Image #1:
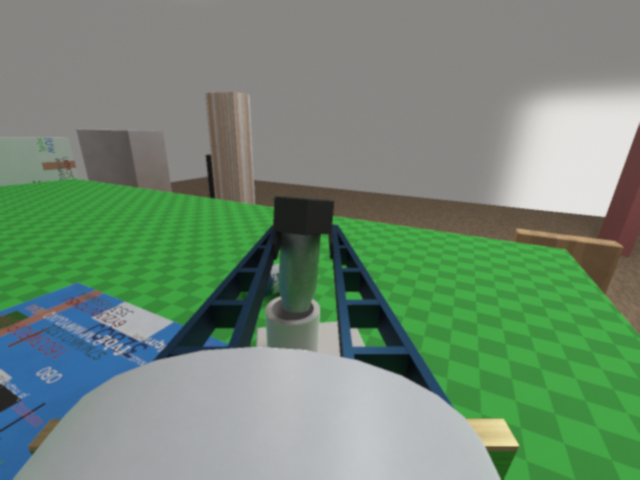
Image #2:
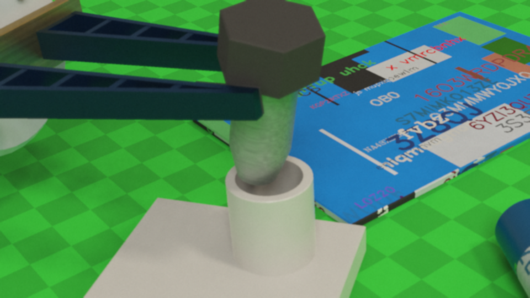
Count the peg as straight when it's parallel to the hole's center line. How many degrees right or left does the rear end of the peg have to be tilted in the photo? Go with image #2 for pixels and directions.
8° left.
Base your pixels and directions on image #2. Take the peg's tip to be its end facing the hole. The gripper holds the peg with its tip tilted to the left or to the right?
The tip is tilted to the left.
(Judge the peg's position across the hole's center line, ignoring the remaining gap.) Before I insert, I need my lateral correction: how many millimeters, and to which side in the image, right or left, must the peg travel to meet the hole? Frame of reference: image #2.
4.0 mm, right
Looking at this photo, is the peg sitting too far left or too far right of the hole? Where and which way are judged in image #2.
It's sitting too far left.
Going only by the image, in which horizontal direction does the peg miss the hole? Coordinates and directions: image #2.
Leftward
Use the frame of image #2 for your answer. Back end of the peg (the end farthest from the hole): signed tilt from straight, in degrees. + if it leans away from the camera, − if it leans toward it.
-8°
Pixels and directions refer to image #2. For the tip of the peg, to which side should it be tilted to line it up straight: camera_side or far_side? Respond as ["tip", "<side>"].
["tip", "camera_side"]
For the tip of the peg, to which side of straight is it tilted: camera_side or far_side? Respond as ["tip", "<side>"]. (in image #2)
["tip", "far_side"]
